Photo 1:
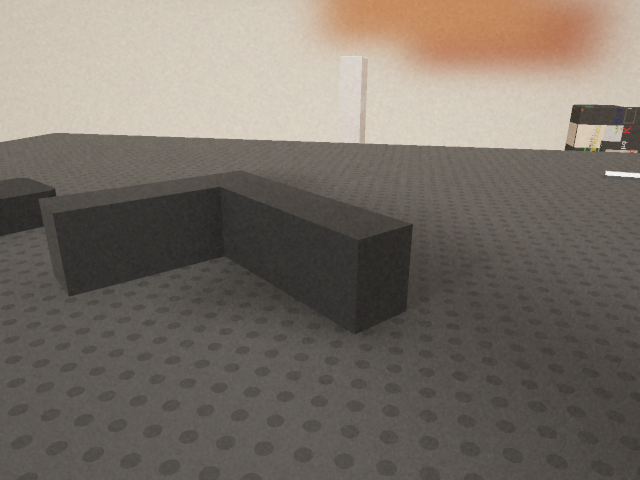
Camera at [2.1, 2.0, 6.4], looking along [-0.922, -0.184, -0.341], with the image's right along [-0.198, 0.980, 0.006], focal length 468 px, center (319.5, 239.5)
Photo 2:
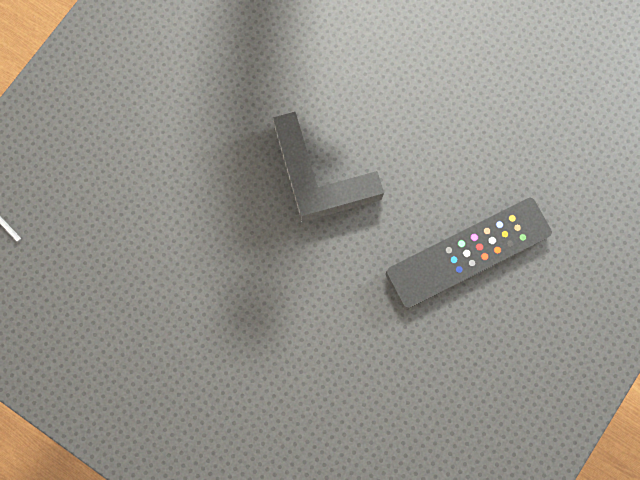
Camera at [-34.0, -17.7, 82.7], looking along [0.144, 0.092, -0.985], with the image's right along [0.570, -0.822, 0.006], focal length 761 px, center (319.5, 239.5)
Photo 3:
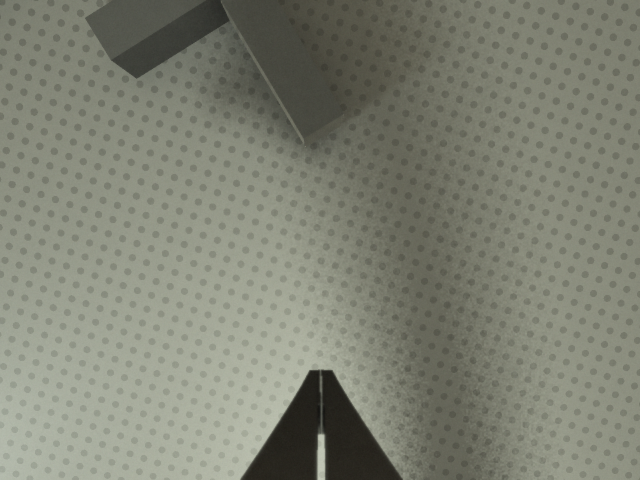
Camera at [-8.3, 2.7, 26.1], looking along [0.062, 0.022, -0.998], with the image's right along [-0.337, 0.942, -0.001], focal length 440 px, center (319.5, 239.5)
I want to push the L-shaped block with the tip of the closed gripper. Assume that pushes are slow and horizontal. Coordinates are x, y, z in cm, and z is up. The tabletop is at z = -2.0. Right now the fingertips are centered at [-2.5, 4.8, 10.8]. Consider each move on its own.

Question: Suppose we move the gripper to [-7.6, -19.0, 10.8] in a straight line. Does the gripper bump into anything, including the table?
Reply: No.

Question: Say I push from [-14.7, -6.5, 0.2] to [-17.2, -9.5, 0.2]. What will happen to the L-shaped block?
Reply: It slides, and turns clockwise by about 15° (seen from above).

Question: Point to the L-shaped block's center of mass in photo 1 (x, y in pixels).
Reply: [230, 232]

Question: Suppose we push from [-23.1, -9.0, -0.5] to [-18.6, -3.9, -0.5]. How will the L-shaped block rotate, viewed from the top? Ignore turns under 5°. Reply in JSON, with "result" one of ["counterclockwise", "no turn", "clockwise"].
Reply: {"result": "clockwise"}

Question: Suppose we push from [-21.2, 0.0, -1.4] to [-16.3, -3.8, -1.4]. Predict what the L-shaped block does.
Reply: It slides, and turns clockwise by about 25° (seen from above).

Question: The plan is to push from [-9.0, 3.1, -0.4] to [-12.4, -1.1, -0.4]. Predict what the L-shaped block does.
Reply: It slides along with almost no turn.
